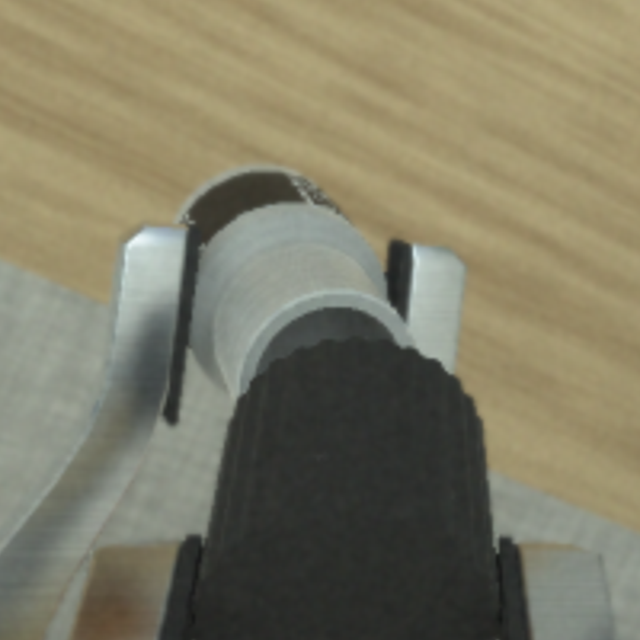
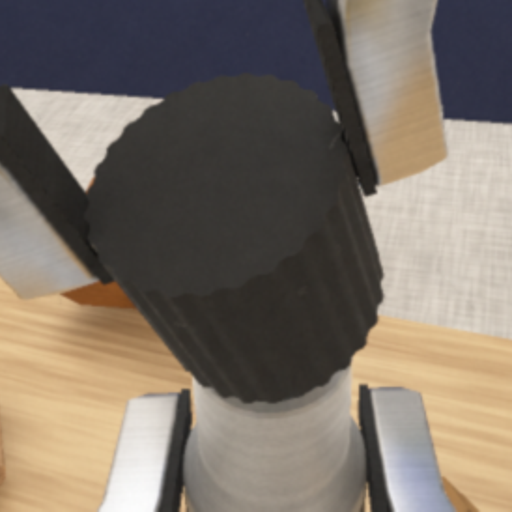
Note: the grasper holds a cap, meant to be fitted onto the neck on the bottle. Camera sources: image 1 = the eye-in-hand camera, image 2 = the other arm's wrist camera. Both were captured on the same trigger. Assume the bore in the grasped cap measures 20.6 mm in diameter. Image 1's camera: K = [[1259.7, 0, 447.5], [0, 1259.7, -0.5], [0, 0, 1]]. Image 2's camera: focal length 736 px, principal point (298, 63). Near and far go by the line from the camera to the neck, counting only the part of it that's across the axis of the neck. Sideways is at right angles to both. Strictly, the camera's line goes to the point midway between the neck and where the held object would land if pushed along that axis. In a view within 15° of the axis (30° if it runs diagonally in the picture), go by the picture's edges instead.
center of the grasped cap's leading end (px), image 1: (356, 446)
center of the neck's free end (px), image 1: (329, 381)
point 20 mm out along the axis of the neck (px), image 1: (380, 470)
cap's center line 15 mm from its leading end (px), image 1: (350, 563)
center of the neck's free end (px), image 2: (271, 344)
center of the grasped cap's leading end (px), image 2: (273, 289)
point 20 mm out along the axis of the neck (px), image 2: (268, 214)
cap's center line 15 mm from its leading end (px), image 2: (235, 214)
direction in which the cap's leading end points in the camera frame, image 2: [0.23, 0.70, 0.68]
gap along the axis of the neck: 11 mm
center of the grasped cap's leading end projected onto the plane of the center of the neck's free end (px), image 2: (275, 357)
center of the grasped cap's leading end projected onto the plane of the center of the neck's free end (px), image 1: (330, 399)
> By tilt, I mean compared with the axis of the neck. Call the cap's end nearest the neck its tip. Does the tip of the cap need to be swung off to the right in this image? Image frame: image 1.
No.
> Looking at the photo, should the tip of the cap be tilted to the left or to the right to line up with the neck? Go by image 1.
To the left.
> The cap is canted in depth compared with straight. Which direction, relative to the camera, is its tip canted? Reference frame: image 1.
Toward the camera
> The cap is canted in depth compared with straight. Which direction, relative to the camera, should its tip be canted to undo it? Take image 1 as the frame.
Away from the camera
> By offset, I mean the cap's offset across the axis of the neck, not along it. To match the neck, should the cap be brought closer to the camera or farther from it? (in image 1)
Closer
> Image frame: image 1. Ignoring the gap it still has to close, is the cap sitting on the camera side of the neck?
No
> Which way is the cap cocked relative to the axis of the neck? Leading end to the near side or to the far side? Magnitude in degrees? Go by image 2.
16° to the far side
